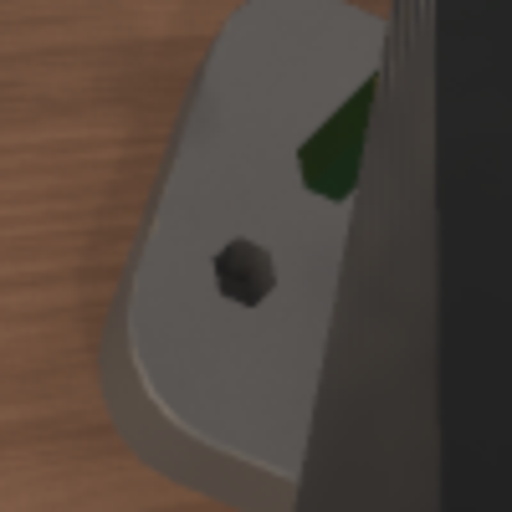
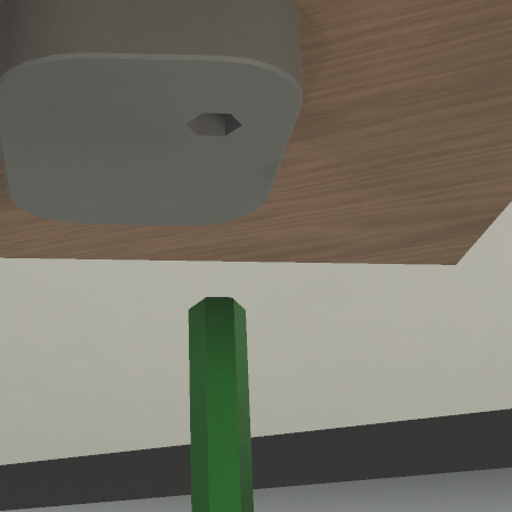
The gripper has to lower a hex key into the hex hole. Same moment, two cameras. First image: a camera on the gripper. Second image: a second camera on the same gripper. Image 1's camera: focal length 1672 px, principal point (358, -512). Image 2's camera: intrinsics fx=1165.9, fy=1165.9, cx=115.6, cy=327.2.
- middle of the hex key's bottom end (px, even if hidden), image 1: (329, 165)
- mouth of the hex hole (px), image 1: (245, 271)
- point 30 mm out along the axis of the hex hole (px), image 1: (355, 132)
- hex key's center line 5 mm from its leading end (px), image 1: (347, 148)
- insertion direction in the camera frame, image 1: [-0.36, 0.70, 0.62]
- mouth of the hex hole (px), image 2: (213, 124)
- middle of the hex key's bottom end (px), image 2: (216, 307)
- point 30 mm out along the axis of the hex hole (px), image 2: (217, 359)
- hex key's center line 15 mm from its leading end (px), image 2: (220, 426)
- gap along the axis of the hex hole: 23.6 mm
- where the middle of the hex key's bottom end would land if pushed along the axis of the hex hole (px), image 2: (213, 124)
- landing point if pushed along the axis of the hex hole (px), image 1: (244, 272)
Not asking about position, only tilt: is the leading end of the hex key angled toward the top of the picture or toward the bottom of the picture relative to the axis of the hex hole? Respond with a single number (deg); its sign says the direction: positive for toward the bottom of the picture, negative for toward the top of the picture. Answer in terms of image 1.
-9
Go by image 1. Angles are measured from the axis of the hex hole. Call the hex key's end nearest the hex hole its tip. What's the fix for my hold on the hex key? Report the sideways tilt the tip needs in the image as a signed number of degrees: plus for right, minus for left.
-2°
